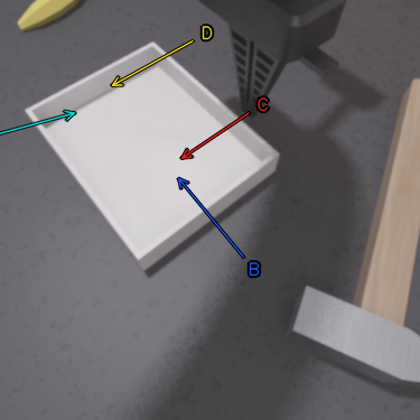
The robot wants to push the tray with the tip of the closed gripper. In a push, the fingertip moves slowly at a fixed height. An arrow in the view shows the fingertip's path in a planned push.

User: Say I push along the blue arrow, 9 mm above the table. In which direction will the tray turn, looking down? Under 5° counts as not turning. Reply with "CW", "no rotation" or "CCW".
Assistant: no rotation
